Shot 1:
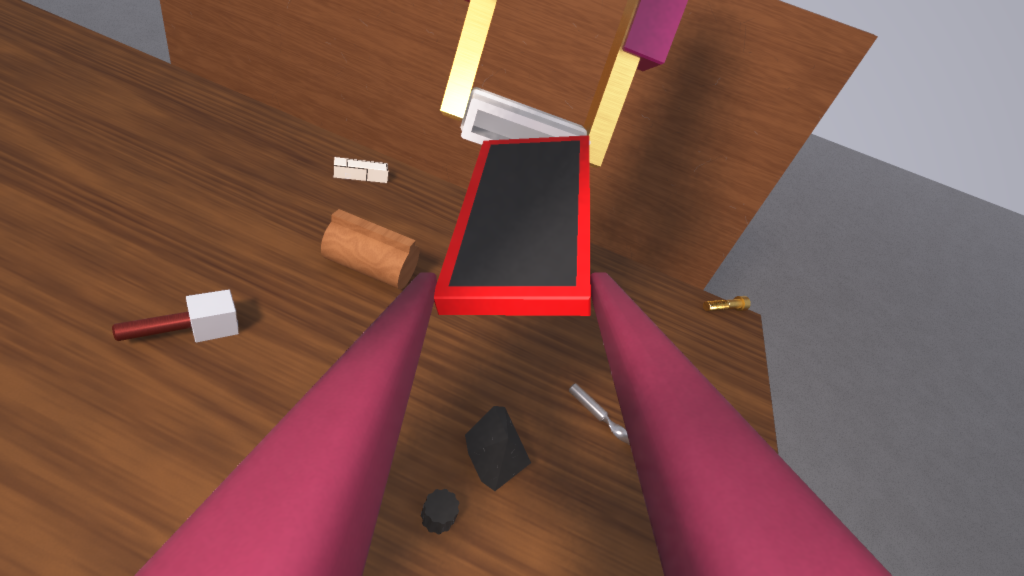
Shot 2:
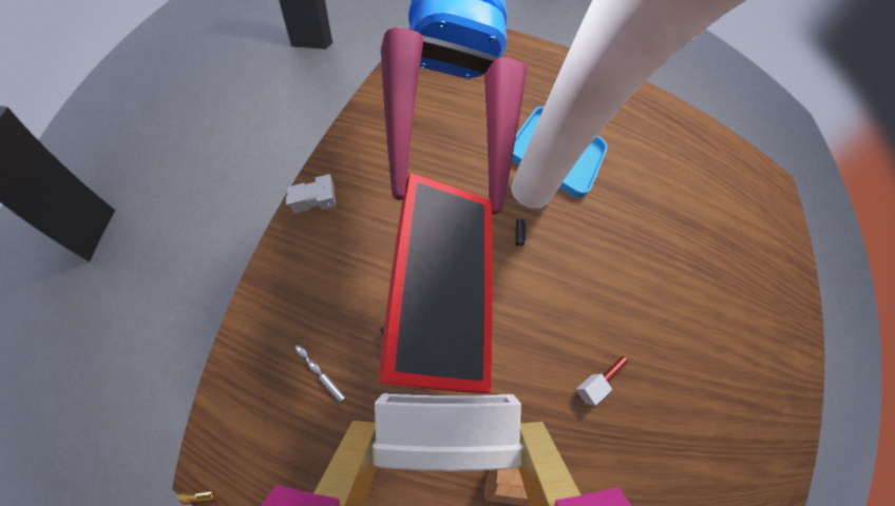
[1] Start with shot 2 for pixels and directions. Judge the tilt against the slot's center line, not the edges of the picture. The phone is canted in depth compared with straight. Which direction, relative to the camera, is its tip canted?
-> Toward the camera

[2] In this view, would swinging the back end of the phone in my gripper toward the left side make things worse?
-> No

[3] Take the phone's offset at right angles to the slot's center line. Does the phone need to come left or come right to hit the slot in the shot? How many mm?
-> Right, 4.8 mm

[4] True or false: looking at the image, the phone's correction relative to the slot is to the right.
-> True

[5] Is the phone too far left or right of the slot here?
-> left
